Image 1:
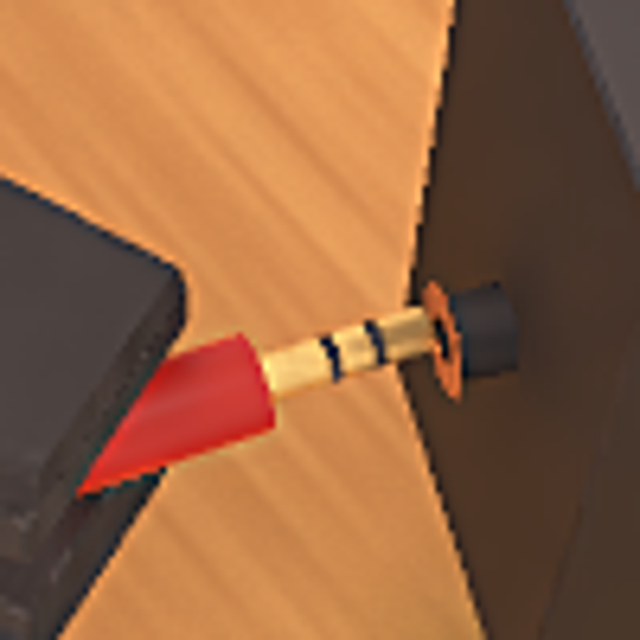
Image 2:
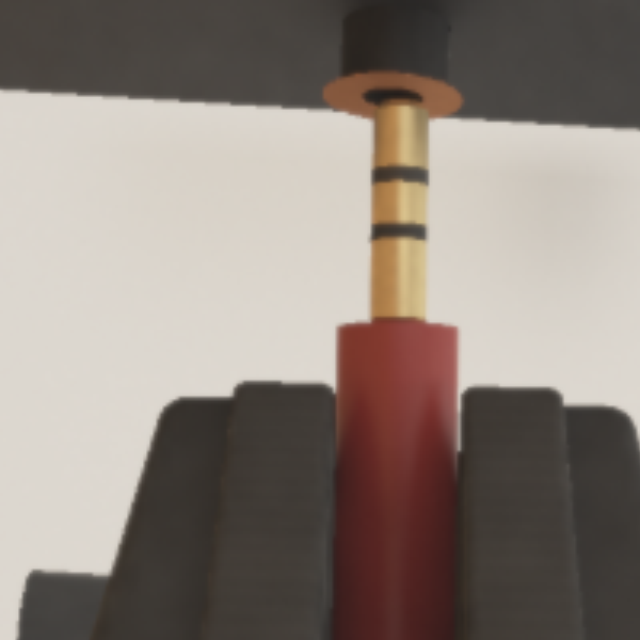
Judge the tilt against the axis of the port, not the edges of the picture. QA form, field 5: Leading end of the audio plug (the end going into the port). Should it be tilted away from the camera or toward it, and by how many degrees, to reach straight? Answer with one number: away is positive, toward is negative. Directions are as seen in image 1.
-6°
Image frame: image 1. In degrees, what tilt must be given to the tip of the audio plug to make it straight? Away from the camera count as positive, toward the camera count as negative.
-6°
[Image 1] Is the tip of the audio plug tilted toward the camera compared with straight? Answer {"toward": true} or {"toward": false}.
{"toward": false}
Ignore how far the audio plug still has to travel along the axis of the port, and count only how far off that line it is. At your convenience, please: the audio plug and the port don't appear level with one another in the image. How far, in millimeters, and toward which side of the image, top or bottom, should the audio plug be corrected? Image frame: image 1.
Toward the bottom, 1.2 mm
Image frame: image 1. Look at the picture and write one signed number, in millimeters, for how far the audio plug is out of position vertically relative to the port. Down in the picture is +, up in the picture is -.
-1.2 mm
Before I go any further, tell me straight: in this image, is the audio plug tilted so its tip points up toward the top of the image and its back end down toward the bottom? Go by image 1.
Yes
